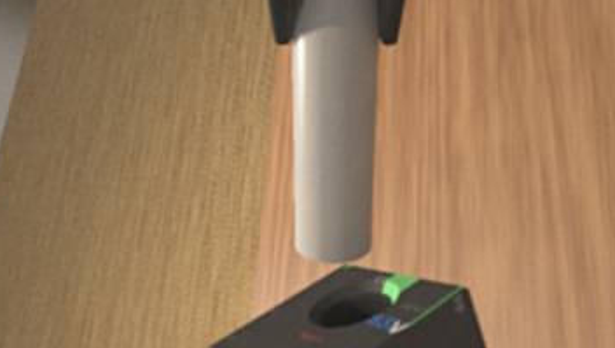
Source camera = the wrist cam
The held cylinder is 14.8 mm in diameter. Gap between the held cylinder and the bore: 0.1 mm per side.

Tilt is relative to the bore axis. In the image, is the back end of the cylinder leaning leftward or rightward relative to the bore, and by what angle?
Rightward, 17.4°
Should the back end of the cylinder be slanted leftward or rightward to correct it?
It should be slanted leftward.
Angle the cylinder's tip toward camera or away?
toward
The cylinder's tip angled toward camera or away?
away
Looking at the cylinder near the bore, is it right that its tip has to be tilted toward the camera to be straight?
Yes
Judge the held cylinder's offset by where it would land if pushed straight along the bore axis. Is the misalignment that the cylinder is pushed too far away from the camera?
Yes
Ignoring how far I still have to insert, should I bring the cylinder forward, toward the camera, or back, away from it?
I should bring it forward.
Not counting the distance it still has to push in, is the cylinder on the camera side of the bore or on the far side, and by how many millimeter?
On the far side, 2.3 mm.
